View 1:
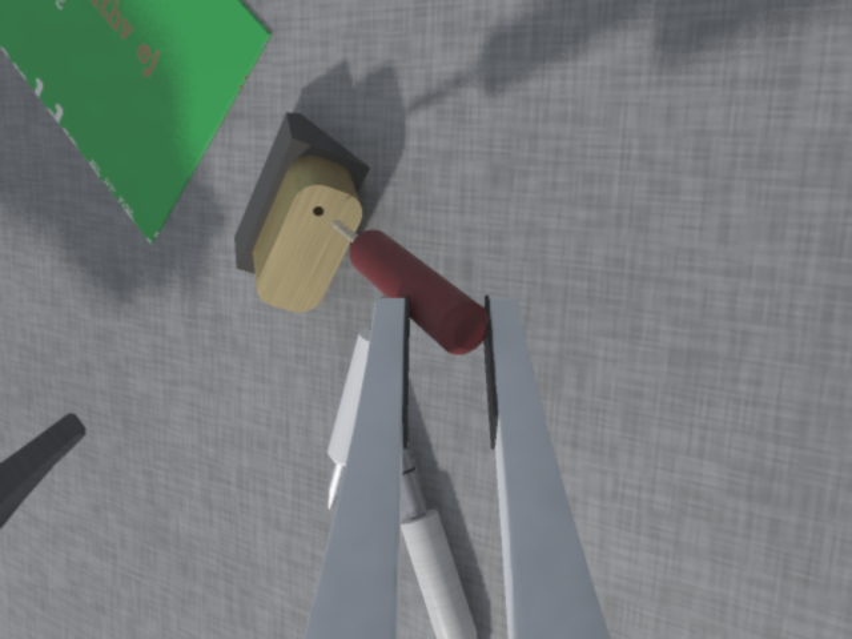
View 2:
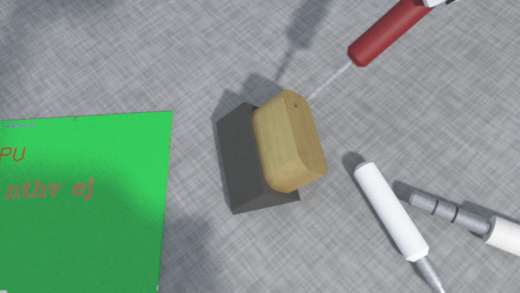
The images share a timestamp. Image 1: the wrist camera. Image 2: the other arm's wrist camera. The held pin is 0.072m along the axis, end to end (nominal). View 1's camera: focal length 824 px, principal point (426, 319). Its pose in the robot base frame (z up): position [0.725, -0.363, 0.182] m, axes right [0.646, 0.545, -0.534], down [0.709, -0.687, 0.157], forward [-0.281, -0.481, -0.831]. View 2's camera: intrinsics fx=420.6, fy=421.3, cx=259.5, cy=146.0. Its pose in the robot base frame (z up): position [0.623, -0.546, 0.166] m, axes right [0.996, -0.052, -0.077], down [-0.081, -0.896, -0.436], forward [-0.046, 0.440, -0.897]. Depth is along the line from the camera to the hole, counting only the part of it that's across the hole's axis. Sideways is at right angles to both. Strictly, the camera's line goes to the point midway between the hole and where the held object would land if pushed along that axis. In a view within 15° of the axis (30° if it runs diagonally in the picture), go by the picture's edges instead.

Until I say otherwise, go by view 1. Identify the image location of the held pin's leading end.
(332, 219)
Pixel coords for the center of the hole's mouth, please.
(318, 211)
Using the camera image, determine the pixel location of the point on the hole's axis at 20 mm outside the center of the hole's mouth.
(328, 251)
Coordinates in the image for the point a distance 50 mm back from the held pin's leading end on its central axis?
(417, 290)
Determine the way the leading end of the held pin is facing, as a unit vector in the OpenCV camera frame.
[-0.43, -0.38, 0.82]
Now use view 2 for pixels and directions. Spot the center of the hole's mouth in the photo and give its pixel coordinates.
(295, 104)
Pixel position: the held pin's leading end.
(306, 100)
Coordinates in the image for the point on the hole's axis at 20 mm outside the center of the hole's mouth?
(335, 78)
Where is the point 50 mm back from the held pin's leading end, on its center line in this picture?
(410, 10)
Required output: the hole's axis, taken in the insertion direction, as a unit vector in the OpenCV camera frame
[-0.71, 0.44, 0.56]
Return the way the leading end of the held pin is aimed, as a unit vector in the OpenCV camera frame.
[-0.71, 0.62, 0.33]
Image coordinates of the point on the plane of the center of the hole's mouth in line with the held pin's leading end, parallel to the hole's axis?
(299, 105)
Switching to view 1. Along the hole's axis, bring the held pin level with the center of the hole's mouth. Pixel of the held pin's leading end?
(330, 213)
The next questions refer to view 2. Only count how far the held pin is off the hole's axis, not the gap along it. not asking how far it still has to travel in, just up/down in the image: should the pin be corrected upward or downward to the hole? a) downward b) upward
b
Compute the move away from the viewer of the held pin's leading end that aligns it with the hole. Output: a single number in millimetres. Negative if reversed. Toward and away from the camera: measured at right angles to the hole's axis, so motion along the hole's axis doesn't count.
-2.8
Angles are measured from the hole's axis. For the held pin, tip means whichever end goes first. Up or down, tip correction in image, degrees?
Up 8°
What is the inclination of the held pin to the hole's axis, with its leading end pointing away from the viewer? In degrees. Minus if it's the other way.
-14
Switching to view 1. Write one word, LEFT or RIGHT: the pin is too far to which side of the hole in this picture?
RIGHT
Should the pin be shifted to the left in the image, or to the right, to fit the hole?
It should be shifted to the left.
